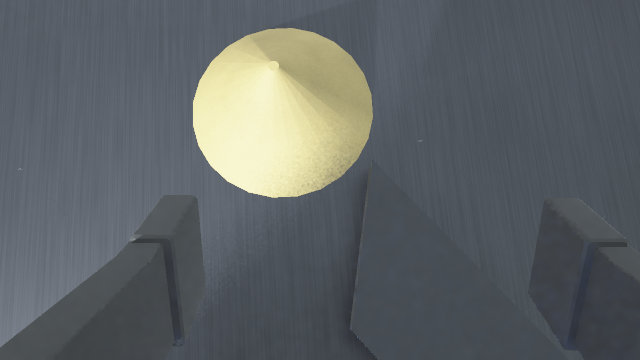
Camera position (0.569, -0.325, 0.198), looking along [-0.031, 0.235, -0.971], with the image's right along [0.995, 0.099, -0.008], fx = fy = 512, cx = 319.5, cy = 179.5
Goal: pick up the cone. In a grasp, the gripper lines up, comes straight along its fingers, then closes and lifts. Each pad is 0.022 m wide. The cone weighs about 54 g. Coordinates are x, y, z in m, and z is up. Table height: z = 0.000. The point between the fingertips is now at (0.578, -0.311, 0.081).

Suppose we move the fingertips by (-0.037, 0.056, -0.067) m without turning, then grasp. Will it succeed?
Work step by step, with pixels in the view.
Open fingertips: (170, 109) and (368, 111)
Their height above the table: 0.014 m
Way in: clear.
The fingers overlap it by 0.017 m from their tips.
They meet a corner or a slope.
That's too steep for friction to hold.
Answer: No
